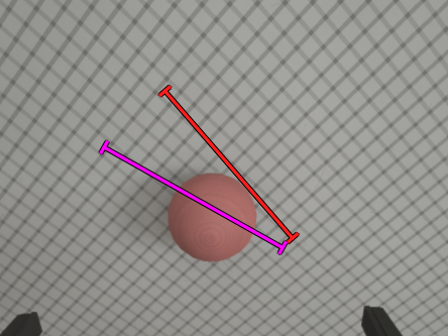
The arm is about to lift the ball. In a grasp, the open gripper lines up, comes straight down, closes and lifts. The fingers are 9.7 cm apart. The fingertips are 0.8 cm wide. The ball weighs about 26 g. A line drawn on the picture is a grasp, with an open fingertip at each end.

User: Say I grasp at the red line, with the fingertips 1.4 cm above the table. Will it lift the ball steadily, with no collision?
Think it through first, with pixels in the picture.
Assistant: Open fingertips: (164, 90) and (292, 238)
Way in: clear.
The fingers overlap it by 2.0 cm from their tips.
They only catch its edge, so the first finger pushes it aside.
Answer: No
